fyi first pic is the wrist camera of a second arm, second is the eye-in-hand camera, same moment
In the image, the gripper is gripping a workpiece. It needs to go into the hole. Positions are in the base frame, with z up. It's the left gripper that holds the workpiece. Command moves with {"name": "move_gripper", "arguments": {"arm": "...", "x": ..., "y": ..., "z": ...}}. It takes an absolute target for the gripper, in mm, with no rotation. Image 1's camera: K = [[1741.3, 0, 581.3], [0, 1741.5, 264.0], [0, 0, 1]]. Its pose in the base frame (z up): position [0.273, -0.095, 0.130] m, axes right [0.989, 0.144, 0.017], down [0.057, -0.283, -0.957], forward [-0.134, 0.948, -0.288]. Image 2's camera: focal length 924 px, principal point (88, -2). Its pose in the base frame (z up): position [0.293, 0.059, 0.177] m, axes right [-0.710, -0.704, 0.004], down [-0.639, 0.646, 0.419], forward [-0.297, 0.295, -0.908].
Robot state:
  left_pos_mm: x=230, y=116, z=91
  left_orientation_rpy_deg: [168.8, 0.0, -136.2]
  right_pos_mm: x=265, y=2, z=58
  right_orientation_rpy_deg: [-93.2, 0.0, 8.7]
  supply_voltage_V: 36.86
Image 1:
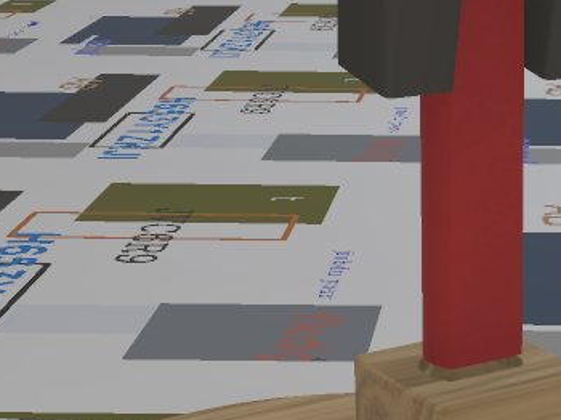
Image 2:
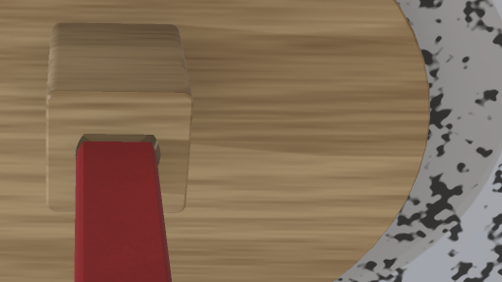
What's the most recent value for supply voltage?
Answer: 36.86 V
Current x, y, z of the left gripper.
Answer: x=230, y=116, z=91
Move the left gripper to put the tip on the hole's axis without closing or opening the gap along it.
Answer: {"name": "move_gripper", "arguments": {"arm": "left", "x": 230, "y": 116, "z": 91}}
